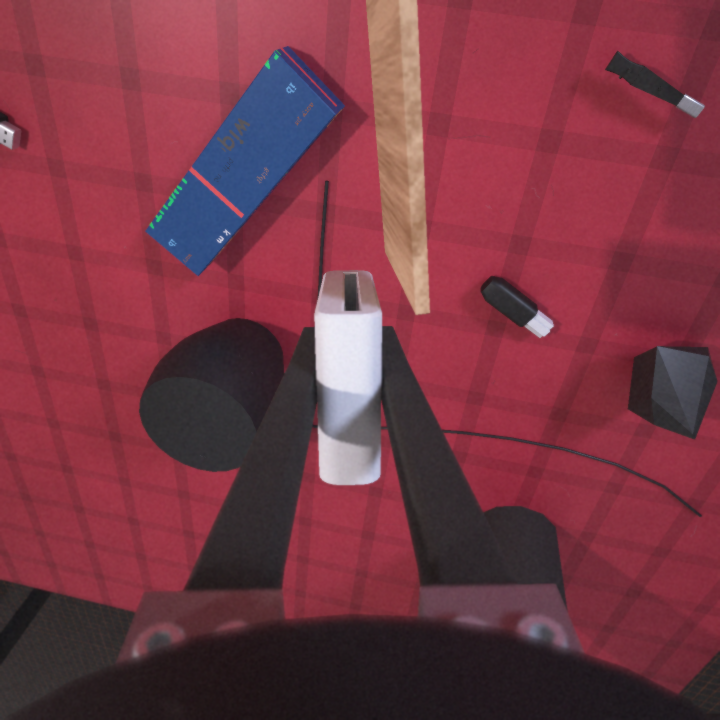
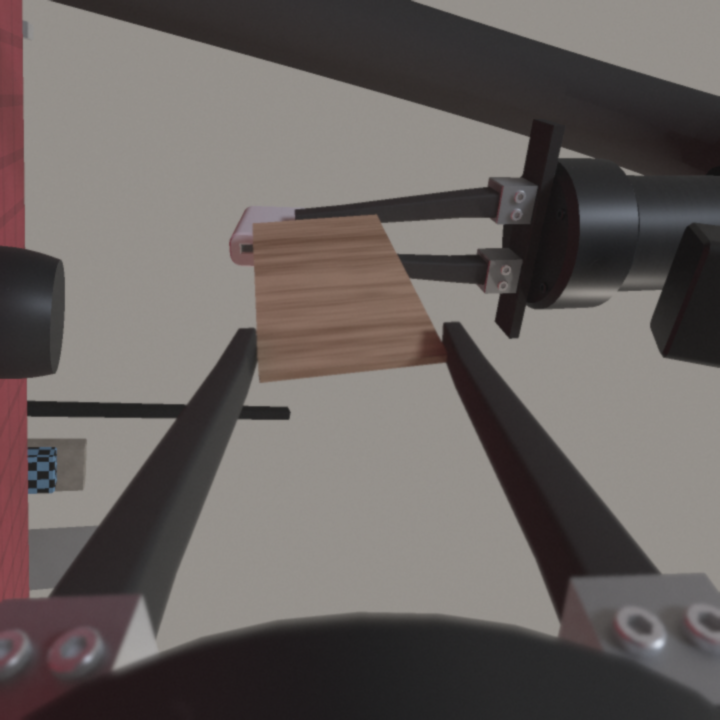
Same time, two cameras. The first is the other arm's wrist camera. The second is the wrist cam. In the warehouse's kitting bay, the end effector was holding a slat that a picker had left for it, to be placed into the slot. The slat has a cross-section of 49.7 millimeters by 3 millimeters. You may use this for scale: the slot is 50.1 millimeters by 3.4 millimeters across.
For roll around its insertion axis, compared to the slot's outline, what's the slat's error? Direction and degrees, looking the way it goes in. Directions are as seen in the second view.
Counterclockwise 3.4°
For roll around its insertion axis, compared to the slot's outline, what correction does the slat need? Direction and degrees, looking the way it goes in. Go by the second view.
Clockwise 3.4°
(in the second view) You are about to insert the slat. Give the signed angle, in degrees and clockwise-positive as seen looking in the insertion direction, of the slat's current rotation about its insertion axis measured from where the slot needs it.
-3.4°
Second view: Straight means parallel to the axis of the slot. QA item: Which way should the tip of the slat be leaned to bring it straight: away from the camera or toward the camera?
The tip should be leaned 4.3° away from the camera.
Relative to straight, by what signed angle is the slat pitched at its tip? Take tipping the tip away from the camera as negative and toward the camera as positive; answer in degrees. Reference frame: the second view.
+4.3°
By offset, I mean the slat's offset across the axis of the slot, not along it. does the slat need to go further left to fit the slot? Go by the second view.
yes
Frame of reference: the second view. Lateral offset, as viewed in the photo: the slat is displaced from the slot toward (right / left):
Right
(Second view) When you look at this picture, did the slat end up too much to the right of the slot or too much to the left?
right
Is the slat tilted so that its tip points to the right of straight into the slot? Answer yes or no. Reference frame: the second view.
no
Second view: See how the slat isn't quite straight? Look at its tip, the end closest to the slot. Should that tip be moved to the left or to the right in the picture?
Right
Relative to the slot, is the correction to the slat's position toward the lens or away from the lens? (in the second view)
Away from the lens
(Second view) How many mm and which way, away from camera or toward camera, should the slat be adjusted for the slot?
14 mm away from the camera.
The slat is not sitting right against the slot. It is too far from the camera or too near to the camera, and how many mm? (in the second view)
Too near to the camera, by 14 mm.
